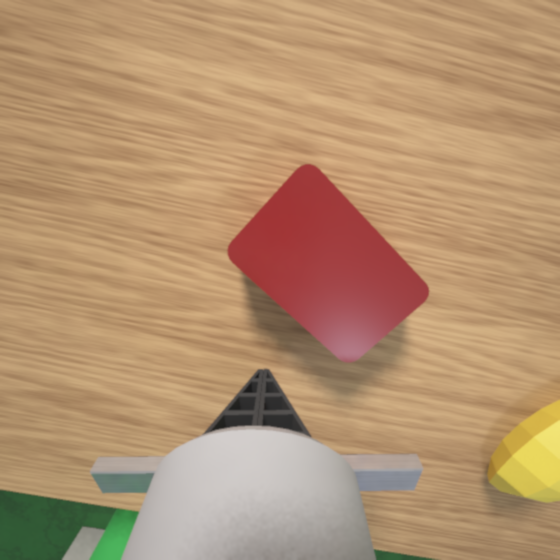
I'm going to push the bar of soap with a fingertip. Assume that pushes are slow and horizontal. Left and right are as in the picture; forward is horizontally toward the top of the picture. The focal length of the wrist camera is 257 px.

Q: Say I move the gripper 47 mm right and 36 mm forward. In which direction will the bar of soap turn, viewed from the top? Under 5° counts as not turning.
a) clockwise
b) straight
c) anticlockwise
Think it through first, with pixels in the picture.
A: The push goes from (264, 377) to (351, 317).
In the picture, it goes mostly right.
The center of mass is at (325, 267).
The push's line passes below the center of mass.
Pushing right, below the center of mass, turns it counterclockwise.
Answer: c

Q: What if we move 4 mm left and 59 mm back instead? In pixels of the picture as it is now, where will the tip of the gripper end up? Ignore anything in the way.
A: (258, 459)
